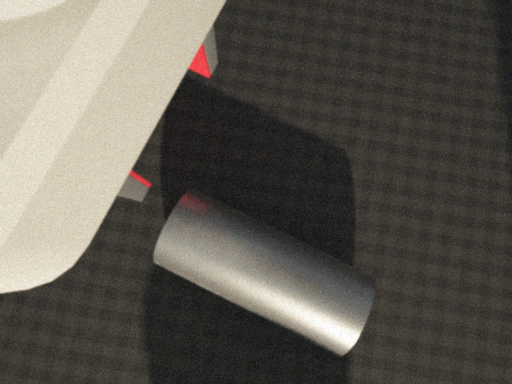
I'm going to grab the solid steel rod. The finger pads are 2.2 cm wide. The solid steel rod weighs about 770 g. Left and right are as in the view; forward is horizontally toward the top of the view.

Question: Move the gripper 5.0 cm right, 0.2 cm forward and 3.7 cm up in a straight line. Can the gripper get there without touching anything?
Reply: Yes.
